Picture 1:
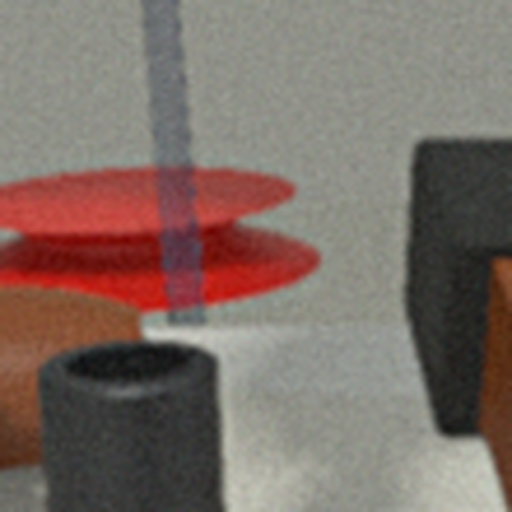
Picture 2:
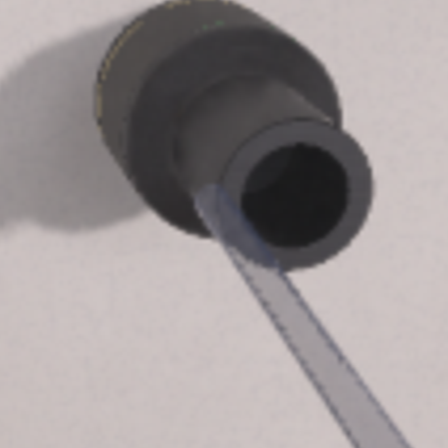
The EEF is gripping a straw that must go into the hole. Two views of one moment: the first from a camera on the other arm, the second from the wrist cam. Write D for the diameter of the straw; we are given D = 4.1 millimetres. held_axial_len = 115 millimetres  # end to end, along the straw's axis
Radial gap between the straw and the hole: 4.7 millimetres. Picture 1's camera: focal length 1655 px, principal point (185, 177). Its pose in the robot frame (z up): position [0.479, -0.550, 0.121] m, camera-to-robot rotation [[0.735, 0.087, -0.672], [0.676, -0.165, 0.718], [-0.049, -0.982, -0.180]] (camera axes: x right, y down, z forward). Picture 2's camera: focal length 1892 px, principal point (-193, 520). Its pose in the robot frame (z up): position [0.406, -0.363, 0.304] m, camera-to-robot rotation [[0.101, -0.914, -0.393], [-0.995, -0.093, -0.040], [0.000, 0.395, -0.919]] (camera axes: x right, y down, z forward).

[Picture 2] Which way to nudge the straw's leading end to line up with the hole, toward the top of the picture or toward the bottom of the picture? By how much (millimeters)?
0.1 mm up
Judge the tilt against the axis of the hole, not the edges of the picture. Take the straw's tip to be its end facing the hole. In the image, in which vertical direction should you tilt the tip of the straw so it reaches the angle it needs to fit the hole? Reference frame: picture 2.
Down
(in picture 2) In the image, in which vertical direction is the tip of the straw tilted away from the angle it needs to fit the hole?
Up
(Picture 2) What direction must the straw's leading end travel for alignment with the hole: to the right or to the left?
Right
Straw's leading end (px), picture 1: (187, 323)
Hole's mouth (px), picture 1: (127, 363)
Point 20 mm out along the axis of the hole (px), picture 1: (117, 180)
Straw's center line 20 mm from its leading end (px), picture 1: (172, 147)
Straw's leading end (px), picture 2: (211, 200)
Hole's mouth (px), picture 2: (295, 196)
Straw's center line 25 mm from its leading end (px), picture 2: (253, 261)
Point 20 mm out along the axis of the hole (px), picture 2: (336, 237)
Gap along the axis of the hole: 1.7 mm
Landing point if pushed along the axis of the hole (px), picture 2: (208, 197)
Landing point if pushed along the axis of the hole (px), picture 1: (187, 337)
